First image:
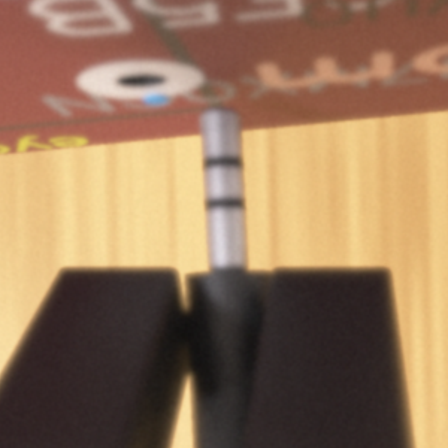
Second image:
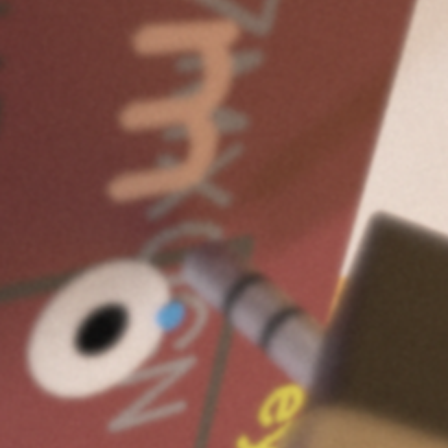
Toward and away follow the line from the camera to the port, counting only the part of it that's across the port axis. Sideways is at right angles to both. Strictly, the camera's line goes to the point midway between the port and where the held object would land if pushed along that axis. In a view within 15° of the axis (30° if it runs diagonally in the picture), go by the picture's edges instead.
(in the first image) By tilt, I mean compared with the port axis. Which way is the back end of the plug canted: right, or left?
It's canted left.
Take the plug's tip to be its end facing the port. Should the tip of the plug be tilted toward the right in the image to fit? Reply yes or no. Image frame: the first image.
no
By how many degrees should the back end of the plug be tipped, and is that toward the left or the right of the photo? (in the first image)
3°, toward the right.
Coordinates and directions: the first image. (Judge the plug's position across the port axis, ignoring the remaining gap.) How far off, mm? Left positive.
-6.2 mm
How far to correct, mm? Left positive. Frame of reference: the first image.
6.2 mm
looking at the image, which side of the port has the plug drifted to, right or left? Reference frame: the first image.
right
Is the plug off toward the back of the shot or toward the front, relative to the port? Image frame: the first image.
Toward the back
